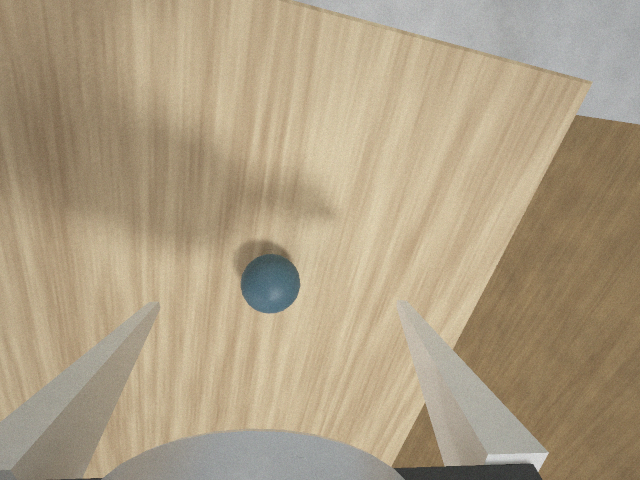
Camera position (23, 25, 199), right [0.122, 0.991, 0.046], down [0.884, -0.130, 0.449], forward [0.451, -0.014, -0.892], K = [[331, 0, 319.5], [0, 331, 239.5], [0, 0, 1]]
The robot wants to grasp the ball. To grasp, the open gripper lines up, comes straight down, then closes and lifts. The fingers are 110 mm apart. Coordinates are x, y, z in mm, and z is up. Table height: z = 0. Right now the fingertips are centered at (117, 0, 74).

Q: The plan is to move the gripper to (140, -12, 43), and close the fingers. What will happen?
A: The fingers miss it, and close on air.

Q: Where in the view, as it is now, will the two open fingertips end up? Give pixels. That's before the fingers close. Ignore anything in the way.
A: (174, 306) and (364, 304)

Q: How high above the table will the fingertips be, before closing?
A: 43 mm
